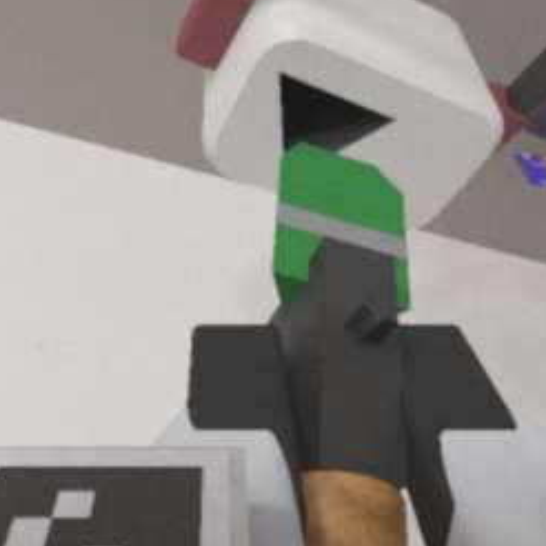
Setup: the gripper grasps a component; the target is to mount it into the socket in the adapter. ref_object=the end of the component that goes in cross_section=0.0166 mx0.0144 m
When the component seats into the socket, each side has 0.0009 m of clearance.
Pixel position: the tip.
x=328, y=169

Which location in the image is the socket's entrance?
x=319, y=126

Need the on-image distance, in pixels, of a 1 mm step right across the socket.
6.8

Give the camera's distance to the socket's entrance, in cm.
10.9 cm

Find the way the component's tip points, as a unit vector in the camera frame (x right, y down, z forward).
[0.11, -0.79, 0.60]

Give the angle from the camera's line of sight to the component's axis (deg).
43°

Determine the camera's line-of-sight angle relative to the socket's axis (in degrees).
35°

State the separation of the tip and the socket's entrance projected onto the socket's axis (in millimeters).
12.9 mm

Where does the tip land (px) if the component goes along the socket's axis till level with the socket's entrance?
x=318, y=115

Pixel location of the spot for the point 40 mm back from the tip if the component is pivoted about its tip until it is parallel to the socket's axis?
x=371, y=424

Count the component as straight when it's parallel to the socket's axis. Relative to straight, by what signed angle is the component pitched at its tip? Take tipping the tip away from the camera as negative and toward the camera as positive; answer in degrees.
+4°

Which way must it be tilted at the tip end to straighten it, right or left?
left

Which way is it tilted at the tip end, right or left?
right

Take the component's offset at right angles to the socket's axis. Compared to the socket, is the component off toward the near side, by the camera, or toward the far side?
Toward the near side, 1.9 mm.

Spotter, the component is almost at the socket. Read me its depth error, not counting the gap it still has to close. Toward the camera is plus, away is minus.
+1.9 mm

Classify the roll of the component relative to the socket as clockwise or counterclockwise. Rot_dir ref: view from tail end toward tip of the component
counterclockwise

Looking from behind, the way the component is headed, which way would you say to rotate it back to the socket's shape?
Clockwise.
